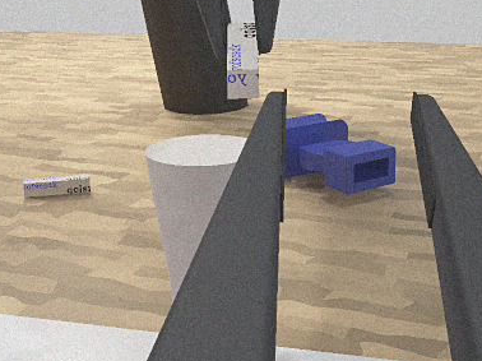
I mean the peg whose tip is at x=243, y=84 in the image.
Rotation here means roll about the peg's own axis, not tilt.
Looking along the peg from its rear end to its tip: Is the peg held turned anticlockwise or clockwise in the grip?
anticlockwise
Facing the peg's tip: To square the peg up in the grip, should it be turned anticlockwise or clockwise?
anticlockwise
